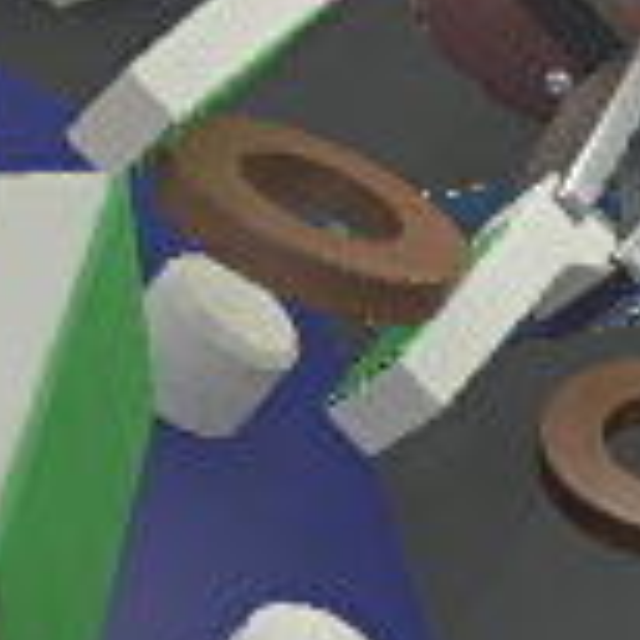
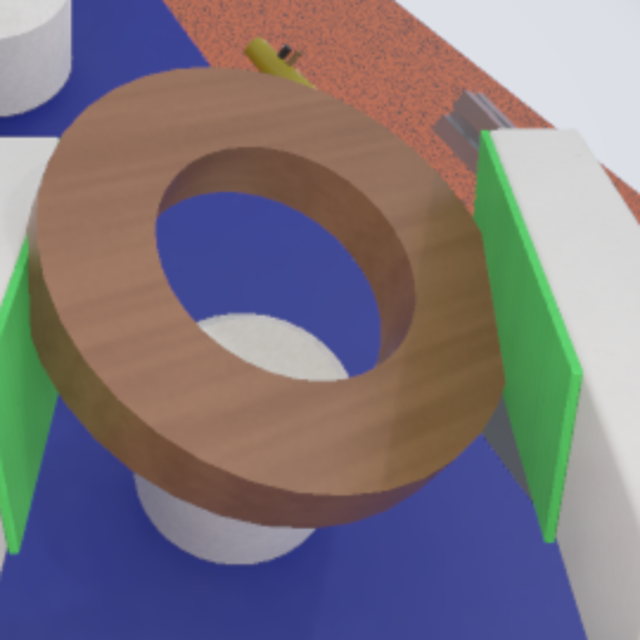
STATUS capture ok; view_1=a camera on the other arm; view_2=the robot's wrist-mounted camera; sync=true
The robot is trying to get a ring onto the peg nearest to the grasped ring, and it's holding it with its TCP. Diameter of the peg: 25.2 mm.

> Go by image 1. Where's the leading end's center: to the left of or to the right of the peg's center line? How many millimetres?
Right, 0.9 mm
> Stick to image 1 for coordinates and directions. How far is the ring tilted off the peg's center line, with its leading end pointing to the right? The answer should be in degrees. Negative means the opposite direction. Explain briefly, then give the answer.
Leading end at (302, 237)
10 mm back along its center line: (327, 181)
If it were straight, that would be at (341, 190)
The difference has a component of 16.7 px to the left
At about 6.68 px/mm, that's 16.7 / 6.68 = 2.5 mm
Its back end leans asin(2.5 / 10) = 14° that way, so its leading end points to the right
Answer: 14
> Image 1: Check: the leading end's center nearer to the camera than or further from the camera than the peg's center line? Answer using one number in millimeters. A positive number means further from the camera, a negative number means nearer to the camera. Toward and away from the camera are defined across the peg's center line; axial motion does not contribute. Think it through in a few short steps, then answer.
Image 1: leading end at (302, 237), peg at (239, 303)
Image 2: leading end at (261, 298), peg at (251, 398)
Let g be the gap along the axis, d the offset away from image 1's camera, and s the offset to the right in image 1
s ≈ 0.9 mm
In image 1 it looks 13.8 mm out along the axis: 0.91 g + 0.41 d = 13.8
In image 2 it looks 10.0 mm out along the axis: 0.49 g - 0.85 d - 0.19 s = 10.0
Solving: g = 16.3 mm, d = -2.6 mm
Answer: -2.6
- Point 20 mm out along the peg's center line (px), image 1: (316, 212)
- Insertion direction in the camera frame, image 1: [-0.63, 0.69, 0.35]
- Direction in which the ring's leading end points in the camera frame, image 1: [-0.42, 0.83, 0.38]
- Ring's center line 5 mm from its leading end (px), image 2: (279, 271)
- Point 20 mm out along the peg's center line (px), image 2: (275, 299)
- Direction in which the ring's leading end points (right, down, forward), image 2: [-0.38, 0.57, 0.73]
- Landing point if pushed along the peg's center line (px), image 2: (243, 377)
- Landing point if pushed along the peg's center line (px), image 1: (239, 311)
